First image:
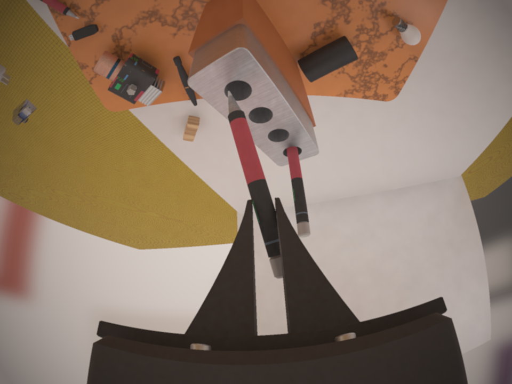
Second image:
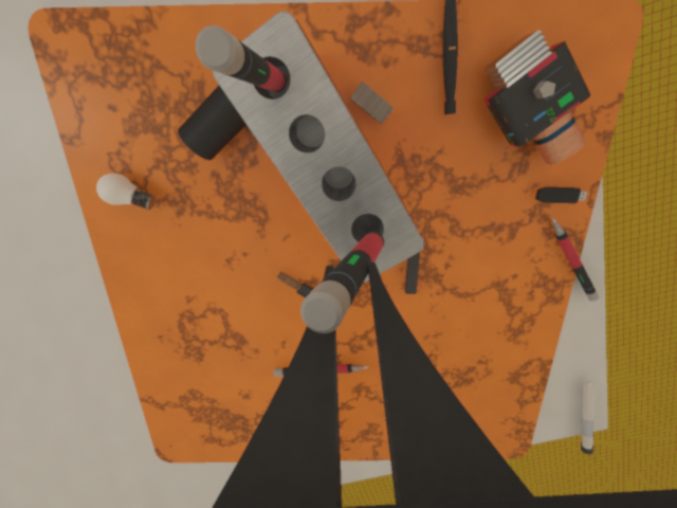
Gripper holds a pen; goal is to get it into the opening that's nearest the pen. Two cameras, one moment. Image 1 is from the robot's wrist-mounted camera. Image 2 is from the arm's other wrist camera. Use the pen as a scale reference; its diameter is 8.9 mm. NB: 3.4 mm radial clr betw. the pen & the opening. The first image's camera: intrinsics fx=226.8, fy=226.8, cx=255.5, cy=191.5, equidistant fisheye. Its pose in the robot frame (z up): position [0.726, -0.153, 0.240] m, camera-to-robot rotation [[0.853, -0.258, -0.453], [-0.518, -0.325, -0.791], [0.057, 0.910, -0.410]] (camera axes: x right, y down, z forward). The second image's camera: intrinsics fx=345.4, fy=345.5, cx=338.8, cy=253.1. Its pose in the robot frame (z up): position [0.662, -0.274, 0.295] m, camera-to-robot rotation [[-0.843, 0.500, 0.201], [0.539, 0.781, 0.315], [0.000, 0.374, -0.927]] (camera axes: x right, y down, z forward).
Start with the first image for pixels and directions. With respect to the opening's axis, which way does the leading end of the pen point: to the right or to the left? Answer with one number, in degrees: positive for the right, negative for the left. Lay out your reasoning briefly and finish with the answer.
Leading end at (228, 91)
50 mm back along its center line: (253, 172)
If it were straight, that would be at (227, 168)
The difference has a component of 26.6 px to the right
At about 2.25 px/mm, that's 26.6 / 2.25 = 11.8 mm
Its back end leans asin(11.8 / 50) = 14° that way, so its leading end points to the left
Final answer: -14
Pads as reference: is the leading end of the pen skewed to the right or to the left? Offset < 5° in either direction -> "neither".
left
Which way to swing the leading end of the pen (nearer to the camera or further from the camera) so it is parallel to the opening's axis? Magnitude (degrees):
9° further
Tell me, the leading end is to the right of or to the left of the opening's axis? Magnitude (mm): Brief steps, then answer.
Leading end at (228, 91), opening at (238, 90)
Gap along the axis ≈ 2.5 mm
Pushed straight in, it lands at (228, 88)
Its miss has a component of 9.3 px to the left
Scale that way ≈ 1.77 px/mm
Offset = 9.3 / 1.77 = 5.3 mm
Final answer: 5.3 mm left
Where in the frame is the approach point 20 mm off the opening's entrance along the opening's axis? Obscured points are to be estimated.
(238, 115)
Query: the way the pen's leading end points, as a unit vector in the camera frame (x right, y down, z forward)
[-0.28, -0.93, 0.24]
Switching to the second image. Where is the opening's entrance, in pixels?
(367, 229)
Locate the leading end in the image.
(378, 235)
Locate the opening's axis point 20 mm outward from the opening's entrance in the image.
(371, 244)
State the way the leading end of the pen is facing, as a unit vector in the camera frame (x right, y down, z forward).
[0.23, -0.21, 0.95]
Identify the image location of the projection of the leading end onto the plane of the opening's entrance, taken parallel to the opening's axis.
(378, 233)
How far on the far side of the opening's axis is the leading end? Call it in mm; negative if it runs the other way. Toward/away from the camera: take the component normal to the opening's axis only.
+3.5
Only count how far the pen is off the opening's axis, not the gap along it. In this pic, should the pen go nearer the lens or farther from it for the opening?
Nearer
